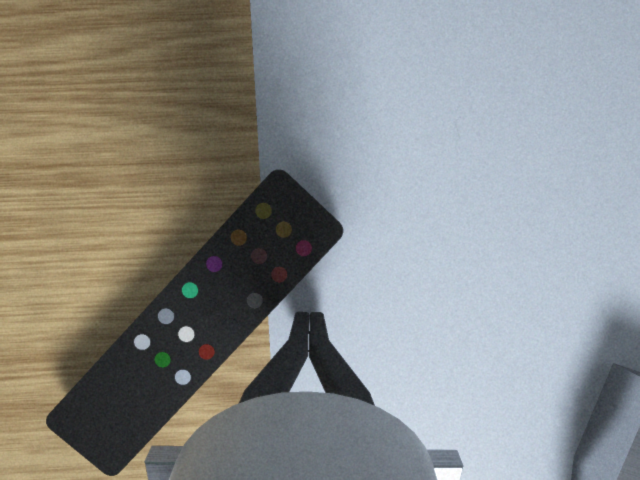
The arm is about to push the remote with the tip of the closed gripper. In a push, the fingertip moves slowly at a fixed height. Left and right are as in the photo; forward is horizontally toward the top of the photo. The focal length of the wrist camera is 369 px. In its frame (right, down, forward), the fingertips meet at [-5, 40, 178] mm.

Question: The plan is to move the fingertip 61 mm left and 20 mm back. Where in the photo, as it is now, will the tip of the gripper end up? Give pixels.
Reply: [182, 362]

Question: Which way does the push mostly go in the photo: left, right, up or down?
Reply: left

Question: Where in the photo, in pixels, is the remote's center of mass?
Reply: [198, 321]

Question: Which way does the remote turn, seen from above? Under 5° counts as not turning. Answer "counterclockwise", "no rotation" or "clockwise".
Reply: clockwise
